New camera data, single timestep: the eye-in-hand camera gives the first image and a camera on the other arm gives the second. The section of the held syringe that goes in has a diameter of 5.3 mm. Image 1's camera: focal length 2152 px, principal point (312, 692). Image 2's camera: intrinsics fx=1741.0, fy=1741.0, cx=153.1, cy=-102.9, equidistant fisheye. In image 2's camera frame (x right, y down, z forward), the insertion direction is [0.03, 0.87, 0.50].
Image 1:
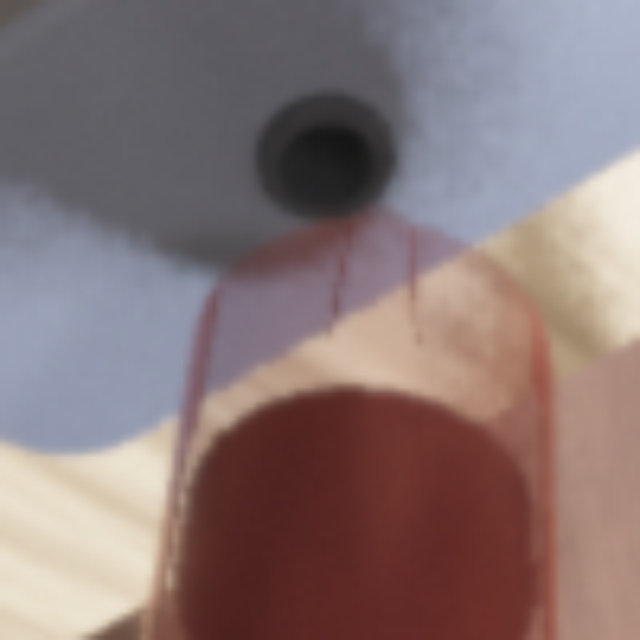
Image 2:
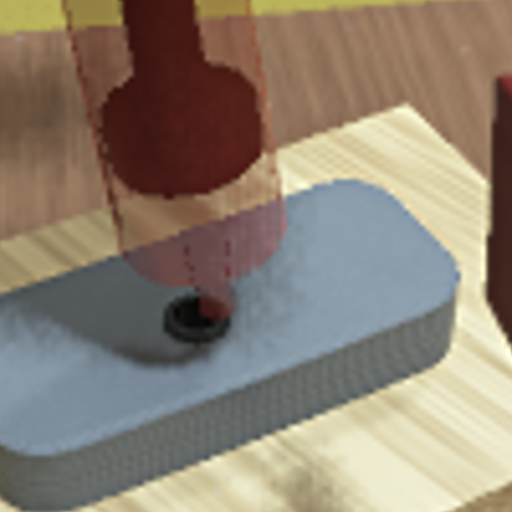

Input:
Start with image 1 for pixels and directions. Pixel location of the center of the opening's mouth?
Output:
(326, 166)
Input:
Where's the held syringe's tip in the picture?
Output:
(380, 235)
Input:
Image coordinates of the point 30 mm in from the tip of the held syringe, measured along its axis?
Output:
(355, 569)
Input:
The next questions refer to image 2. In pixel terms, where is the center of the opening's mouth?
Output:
(196, 314)
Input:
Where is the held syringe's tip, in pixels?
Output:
(218, 309)
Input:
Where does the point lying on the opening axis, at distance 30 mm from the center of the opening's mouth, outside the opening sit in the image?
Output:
(194, 133)
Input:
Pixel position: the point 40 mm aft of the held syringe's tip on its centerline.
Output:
(167, 54)
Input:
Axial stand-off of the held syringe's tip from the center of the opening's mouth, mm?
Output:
3.6 mm
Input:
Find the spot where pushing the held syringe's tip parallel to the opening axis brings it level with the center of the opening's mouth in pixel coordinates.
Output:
(218, 329)
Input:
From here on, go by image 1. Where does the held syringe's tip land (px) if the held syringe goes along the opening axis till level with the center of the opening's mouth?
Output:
(374, 201)
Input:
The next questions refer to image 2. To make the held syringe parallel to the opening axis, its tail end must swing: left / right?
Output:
right
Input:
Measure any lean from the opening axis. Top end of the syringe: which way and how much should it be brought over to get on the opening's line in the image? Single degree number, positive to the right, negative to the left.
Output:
8°
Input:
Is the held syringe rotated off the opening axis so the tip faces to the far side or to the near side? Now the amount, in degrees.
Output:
near side, 1°
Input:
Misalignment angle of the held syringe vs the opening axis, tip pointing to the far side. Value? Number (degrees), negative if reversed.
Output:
-1
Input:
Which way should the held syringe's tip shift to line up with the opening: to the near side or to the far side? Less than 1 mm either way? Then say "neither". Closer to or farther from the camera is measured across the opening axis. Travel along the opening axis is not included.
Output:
far side
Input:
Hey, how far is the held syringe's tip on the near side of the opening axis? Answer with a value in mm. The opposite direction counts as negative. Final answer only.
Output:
3.0
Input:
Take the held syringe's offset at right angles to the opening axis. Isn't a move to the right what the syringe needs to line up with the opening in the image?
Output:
No
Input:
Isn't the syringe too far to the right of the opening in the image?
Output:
Yes
